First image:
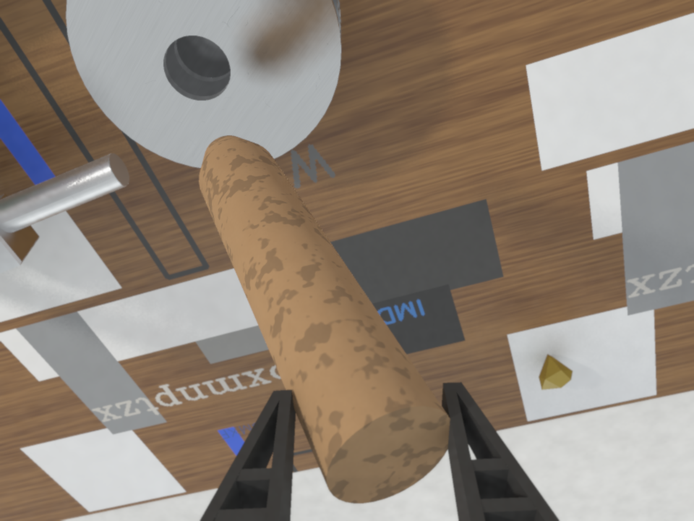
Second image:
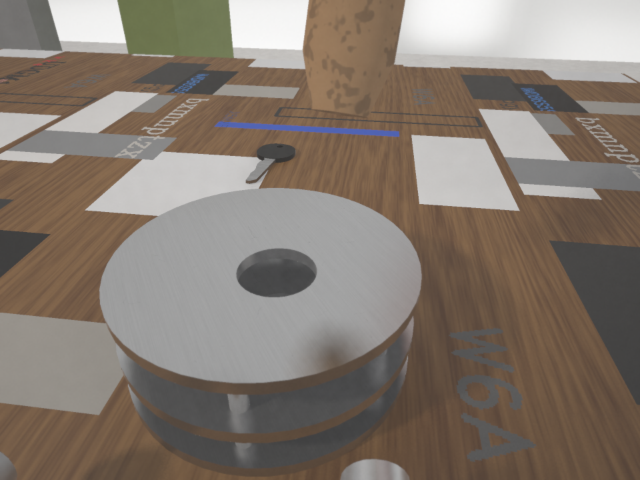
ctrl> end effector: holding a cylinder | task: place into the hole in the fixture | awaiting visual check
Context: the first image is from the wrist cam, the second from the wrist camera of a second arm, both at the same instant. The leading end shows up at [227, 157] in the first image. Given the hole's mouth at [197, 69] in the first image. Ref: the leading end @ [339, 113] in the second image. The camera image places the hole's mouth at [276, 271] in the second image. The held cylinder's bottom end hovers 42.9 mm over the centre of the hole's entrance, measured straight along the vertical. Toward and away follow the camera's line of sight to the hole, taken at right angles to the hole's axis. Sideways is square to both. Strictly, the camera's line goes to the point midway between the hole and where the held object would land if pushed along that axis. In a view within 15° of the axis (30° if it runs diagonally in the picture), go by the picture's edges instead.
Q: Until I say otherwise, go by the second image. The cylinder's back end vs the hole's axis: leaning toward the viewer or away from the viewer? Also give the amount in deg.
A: 20° away
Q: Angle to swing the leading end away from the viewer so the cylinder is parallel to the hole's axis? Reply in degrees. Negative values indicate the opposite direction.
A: 20
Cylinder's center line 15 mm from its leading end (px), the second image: [349, 50]
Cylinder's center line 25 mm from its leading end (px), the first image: [249, 196]
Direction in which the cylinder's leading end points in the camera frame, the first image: [-0.38, -0.55, 0.75]
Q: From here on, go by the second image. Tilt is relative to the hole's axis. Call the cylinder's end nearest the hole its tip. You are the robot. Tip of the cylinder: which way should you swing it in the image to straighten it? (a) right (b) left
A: a
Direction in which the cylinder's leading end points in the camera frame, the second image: [-0.14, 0.96, 0.23]
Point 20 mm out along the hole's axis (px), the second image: [273, 210]
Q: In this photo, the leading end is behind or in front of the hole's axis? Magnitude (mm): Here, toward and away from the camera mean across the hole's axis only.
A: 8 mm behind
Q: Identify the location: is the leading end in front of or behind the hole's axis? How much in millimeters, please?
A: 8 mm behind
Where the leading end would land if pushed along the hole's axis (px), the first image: [244, 100]
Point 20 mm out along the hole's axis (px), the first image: [185, 91]
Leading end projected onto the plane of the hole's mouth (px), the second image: [334, 253]
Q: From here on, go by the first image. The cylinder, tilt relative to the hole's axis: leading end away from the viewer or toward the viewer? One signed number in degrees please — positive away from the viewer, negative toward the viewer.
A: 11
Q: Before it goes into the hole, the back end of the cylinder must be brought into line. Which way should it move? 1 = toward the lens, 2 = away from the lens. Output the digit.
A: 2
